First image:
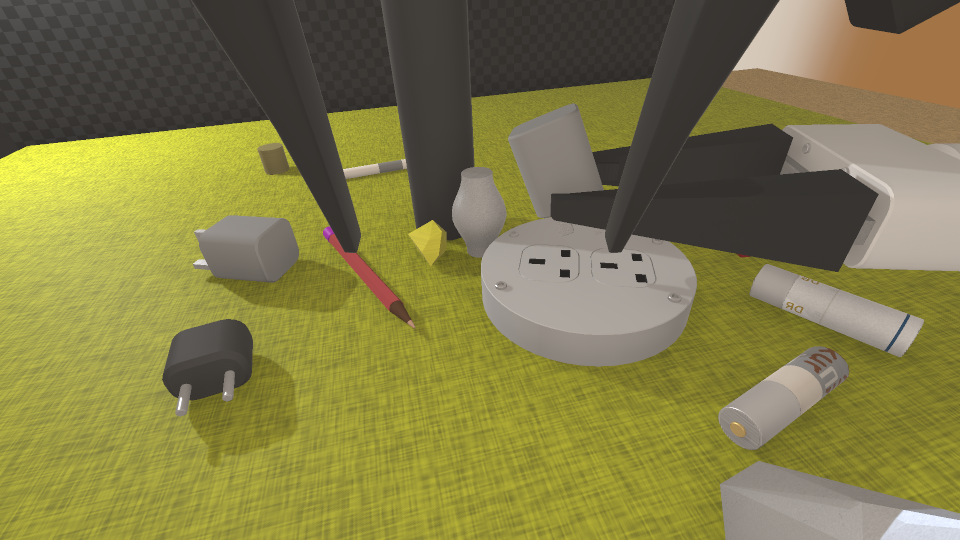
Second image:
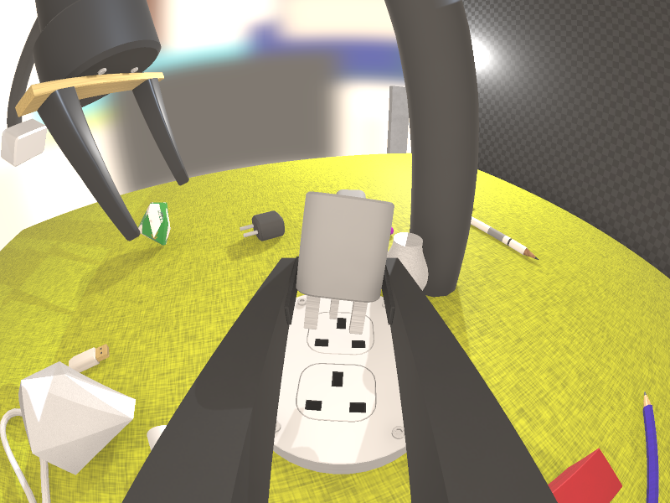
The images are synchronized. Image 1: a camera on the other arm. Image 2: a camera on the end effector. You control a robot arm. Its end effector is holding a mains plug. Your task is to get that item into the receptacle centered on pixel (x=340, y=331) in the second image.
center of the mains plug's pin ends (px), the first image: (580, 229)
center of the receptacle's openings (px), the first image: (549, 262)
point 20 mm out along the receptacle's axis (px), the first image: (550, 233)
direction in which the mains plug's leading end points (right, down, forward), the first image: [0.39, 0.85, 0.37]
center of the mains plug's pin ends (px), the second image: (332, 322)
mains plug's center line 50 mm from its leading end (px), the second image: (345, 225)
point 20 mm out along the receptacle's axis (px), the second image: (340, 308)
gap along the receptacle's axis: 25 mm
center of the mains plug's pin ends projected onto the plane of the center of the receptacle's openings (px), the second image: (333, 351)
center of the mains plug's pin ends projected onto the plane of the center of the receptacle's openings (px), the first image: (576, 266)
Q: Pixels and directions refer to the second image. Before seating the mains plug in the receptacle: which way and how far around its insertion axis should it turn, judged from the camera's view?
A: clockwise 3°
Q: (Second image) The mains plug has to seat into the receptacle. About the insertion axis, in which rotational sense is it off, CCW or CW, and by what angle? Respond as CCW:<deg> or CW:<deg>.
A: CCW:3
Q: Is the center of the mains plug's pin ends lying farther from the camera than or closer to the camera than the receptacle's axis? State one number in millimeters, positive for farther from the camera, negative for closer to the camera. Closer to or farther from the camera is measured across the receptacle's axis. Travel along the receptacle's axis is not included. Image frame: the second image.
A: -16
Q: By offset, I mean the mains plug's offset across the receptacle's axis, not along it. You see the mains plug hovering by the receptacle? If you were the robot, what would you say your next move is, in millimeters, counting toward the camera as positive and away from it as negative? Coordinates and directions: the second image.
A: -16 mm
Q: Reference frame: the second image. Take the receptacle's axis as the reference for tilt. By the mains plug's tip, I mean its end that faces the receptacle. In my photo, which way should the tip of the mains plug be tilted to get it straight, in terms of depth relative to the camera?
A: Away from the camera
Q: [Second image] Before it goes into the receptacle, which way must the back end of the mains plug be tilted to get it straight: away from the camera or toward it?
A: The back end must be tilted 21° toward the camera.
